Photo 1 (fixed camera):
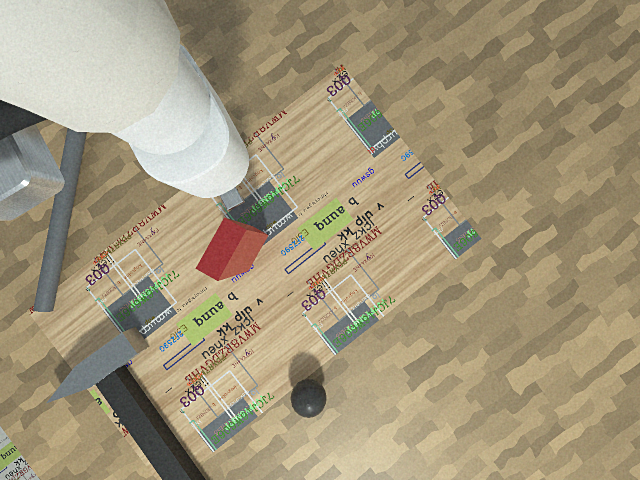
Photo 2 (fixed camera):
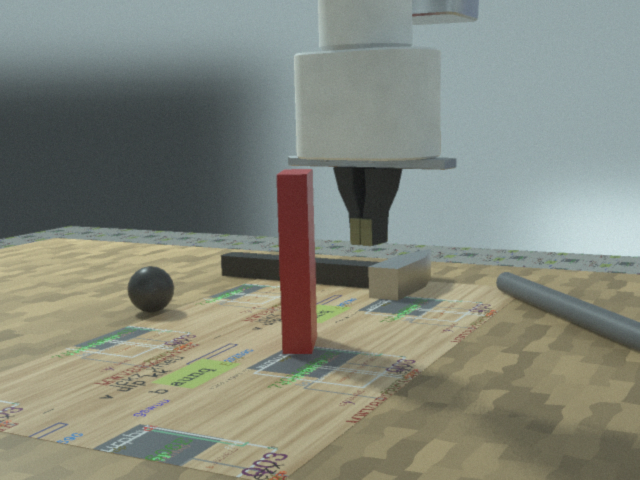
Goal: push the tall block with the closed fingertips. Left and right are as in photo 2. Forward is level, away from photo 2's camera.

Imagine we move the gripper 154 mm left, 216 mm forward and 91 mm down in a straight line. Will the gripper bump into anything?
Yes
